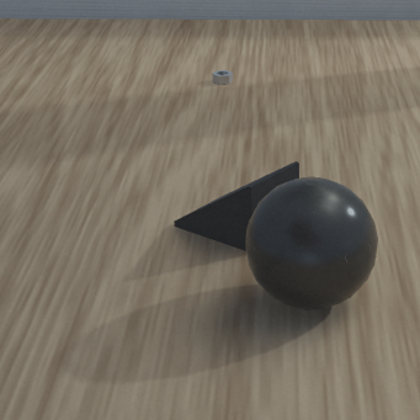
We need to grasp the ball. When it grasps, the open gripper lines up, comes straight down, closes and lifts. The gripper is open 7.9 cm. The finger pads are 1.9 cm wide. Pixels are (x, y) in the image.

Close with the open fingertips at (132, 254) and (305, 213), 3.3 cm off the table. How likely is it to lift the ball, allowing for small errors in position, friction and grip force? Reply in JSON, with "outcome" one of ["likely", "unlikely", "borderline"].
{"outcome": "unlikely"}
